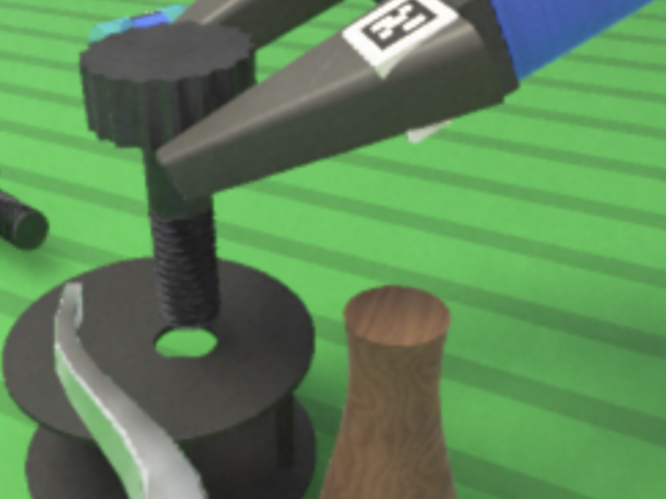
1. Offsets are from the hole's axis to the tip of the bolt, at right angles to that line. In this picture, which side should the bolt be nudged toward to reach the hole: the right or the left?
It should be nudged toward the left.

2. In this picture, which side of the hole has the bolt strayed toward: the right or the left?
It has strayed toward the right.
